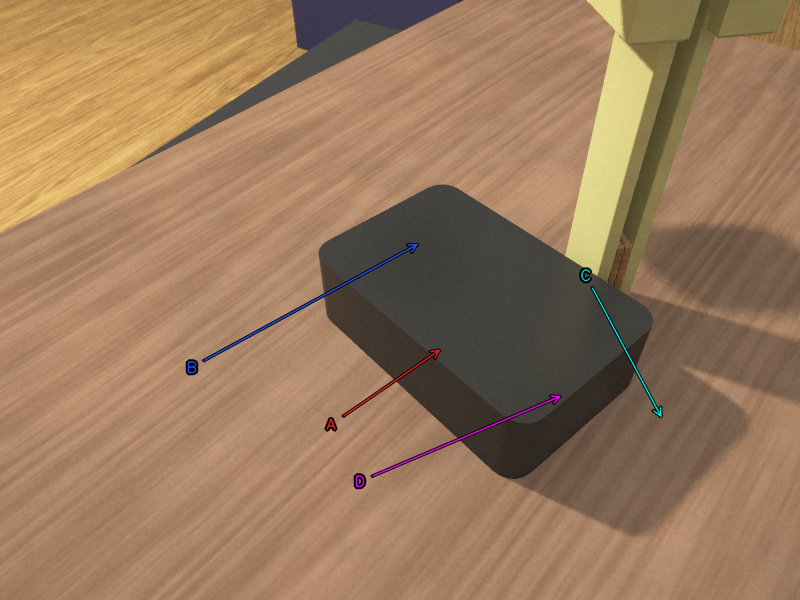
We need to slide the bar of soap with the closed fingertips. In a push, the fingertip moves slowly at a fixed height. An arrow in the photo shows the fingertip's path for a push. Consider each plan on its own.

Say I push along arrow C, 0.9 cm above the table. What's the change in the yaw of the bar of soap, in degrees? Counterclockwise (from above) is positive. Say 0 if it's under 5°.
-12

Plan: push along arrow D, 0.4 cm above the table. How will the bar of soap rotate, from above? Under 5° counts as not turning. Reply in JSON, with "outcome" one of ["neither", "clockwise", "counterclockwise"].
{"outcome": "counterclockwise"}

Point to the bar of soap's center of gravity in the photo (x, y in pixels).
(473, 312)
